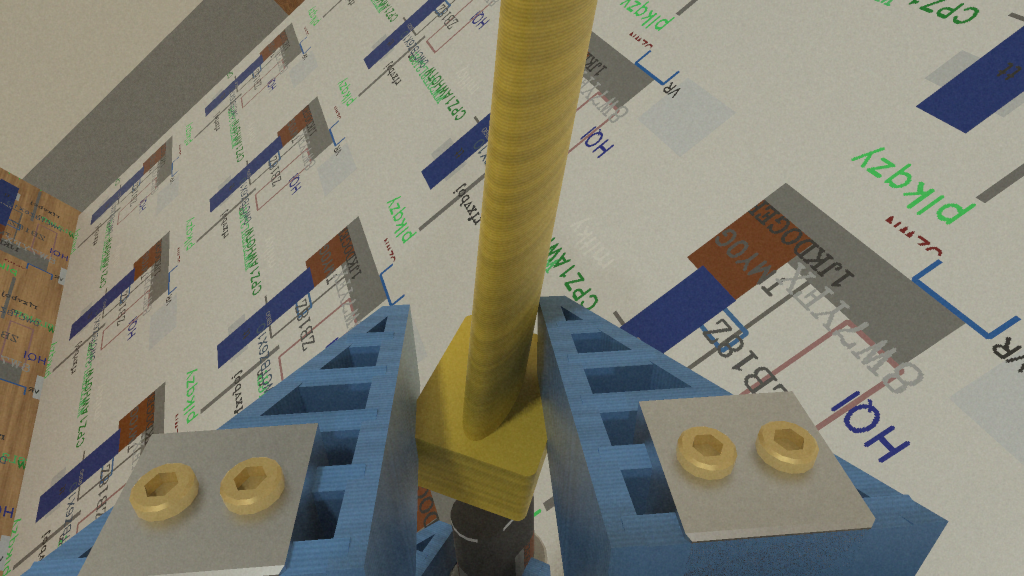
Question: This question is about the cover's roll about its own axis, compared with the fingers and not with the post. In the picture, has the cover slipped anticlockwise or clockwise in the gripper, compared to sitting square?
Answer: clockwise
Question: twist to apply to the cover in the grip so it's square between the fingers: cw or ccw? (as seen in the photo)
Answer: ccw
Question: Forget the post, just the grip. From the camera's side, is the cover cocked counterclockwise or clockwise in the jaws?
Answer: clockwise
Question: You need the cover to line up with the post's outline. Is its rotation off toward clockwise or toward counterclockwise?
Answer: It's off toward counterclockwise.
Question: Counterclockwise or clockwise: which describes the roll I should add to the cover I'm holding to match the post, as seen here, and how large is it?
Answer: Clockwise, 22°.
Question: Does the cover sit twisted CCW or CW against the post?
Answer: It sits twisted 22° CCW.
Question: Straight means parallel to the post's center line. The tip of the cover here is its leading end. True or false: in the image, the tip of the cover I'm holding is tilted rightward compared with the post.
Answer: False
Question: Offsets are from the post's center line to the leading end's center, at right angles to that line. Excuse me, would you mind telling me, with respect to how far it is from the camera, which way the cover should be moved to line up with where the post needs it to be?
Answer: Farther from the camera
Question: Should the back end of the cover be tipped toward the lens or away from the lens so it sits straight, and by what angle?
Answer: Away from the lens, 5°
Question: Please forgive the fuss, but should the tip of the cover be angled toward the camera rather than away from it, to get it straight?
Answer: Yes
